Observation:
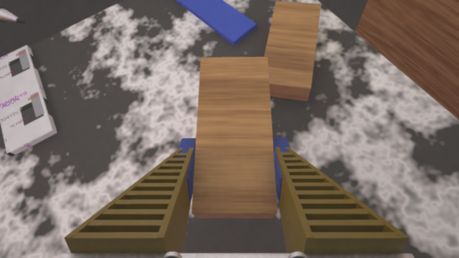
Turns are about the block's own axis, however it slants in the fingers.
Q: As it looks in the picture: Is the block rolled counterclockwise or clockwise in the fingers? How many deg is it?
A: 0°
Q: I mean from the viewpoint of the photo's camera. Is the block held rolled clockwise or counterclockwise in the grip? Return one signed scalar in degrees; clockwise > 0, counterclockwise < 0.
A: 0
